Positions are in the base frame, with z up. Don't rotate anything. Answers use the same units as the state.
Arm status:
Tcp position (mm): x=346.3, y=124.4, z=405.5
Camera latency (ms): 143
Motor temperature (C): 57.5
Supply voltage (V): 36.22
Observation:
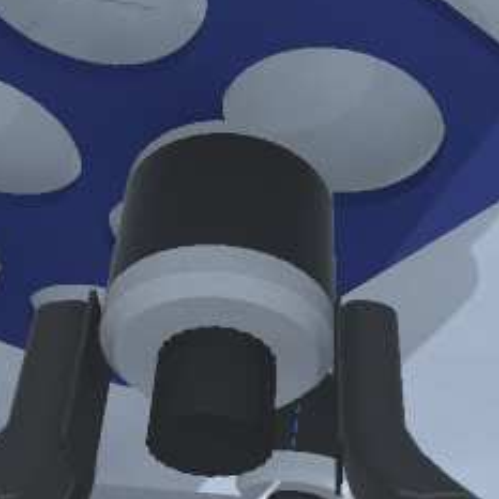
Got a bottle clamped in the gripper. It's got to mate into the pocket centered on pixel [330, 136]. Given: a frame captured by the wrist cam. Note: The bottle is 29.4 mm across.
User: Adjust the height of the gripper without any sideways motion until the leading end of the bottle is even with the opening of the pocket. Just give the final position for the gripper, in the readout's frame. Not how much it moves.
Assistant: x=346.3, y=124.4, z=400.7
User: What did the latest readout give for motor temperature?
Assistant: 57.5 C
